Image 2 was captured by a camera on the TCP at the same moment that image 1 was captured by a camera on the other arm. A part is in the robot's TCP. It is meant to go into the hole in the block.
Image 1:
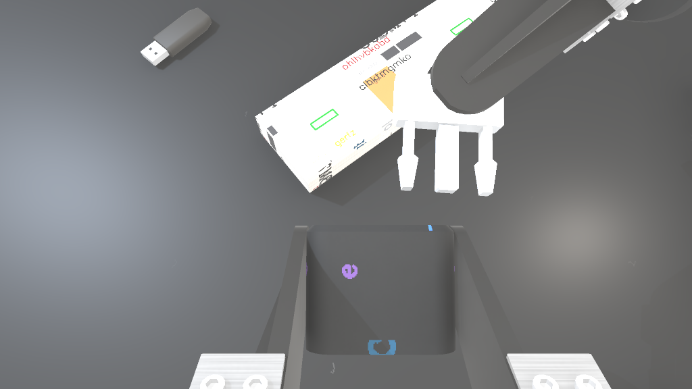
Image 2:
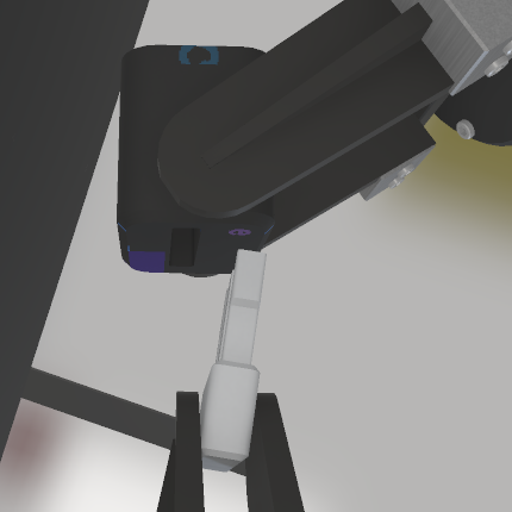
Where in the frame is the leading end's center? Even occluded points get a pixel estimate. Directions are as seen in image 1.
(446, 191)
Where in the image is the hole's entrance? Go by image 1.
(382, 224)
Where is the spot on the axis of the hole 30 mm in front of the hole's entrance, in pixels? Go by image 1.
(381, 133)
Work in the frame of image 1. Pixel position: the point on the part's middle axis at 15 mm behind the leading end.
(446, 144)
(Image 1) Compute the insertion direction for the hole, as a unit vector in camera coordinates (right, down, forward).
[0.00, 1.00, -0.07]
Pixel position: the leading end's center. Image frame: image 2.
(244, 274)
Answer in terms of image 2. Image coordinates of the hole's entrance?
(183, 248)
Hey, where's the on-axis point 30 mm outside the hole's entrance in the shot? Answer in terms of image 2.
(182, 386)
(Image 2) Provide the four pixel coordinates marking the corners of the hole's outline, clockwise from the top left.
(172, 227), (201, 228), (193, 266), (168, 266)
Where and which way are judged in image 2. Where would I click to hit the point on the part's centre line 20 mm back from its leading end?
(229, 375)
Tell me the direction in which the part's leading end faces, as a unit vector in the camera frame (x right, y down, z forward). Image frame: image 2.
[0.17, -0.96, 0.23]
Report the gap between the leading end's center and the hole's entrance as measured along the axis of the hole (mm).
10.0
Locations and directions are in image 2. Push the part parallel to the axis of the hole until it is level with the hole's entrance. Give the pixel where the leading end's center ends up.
(244, 224)
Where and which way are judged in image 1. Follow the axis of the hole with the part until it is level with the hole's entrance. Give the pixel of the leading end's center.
(446, 224)
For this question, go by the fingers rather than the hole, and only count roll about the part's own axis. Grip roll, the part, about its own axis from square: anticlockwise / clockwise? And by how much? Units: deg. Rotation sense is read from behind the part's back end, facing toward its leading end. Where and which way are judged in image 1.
0 degrees
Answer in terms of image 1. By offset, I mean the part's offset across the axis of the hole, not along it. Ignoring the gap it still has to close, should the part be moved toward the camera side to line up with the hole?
No
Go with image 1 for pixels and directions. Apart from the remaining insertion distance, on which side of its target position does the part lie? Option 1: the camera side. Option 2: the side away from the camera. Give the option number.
1
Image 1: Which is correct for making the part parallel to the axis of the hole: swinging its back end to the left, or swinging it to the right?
Left
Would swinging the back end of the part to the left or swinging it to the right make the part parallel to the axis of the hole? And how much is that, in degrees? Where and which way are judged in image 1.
2 degrees left
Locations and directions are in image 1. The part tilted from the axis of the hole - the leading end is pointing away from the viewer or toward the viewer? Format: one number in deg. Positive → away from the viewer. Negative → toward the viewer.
-9
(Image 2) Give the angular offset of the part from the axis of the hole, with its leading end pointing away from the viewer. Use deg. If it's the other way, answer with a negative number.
4
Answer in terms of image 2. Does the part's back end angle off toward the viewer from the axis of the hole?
Yes
